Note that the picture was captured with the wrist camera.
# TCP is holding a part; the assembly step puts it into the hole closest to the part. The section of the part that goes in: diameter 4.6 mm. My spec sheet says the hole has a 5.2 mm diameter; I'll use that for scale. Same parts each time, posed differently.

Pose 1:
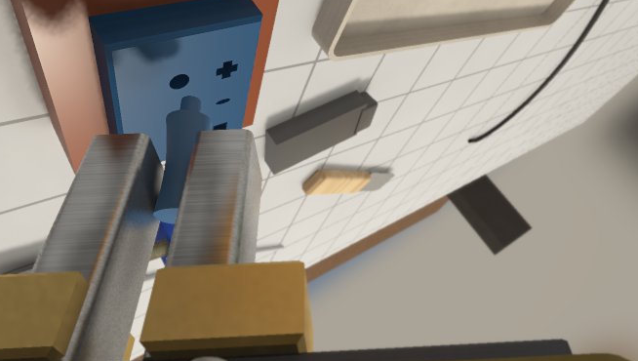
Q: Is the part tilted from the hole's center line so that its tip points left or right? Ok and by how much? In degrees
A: 30.6° right
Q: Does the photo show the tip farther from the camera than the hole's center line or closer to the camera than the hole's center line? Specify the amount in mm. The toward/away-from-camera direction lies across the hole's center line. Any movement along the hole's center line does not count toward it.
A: 4 mm closer
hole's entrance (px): [179, 81]
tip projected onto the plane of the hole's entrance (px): [174, 72]
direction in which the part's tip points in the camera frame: [-0.05, -0.90, 0.44]

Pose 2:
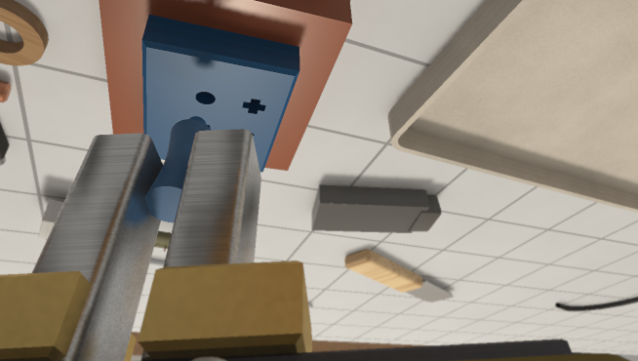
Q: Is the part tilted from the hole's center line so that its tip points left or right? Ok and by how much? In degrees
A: 5.1° right
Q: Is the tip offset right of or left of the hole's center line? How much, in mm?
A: 1 mm left
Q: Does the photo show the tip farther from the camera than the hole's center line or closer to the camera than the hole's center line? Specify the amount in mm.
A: 4 mm closer
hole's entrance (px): [205, 98]
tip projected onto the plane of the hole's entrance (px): [202, 88]
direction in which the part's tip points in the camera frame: [-0.06, -0.62, 0.78]

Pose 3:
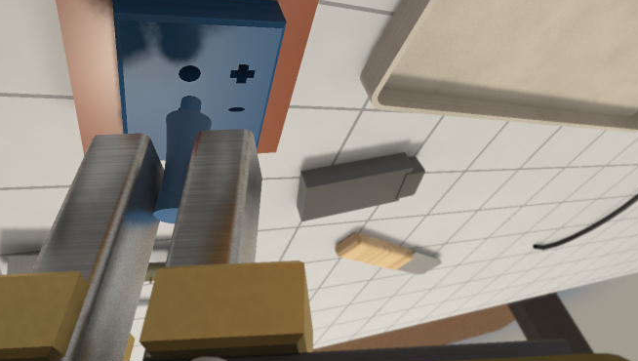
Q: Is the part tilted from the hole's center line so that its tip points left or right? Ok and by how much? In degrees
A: 14.2° right
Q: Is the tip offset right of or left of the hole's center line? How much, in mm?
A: 1 mm left
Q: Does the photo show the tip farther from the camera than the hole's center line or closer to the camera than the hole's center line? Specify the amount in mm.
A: 1 mm farther
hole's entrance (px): [189, 73]
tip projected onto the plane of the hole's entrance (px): [186, 76]
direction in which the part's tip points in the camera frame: [-0.05, -0.90, 0.44]

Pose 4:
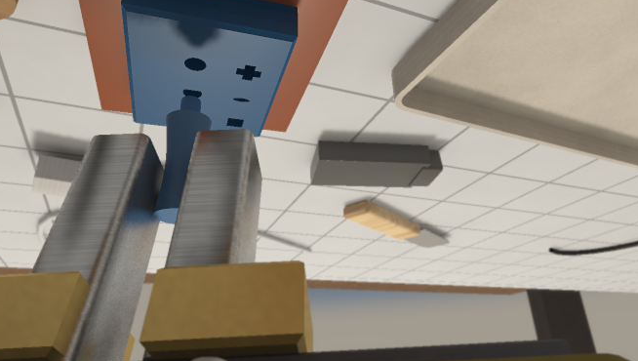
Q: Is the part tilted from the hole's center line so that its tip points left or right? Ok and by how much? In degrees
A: 0.0°
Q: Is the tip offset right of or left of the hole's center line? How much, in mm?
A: 0 mm
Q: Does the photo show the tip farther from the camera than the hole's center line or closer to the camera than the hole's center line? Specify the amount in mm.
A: 0 mm
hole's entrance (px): [195, 64]
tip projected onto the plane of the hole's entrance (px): [195, 64]
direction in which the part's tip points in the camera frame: [-0.05, -0.90, 0.44]

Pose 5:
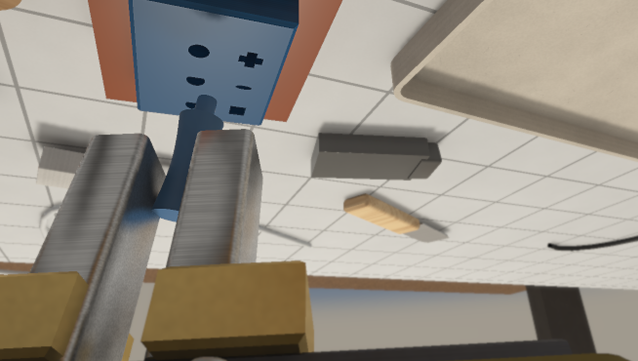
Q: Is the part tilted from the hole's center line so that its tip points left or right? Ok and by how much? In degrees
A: 8.5° right
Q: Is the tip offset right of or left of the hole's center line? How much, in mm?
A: 3 mm right
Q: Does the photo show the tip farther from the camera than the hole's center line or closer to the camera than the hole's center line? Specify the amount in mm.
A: 2 mm closer
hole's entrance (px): [198, 51]
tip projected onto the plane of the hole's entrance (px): [212, 47]
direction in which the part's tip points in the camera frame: [0.12, -0.91, 0.40]
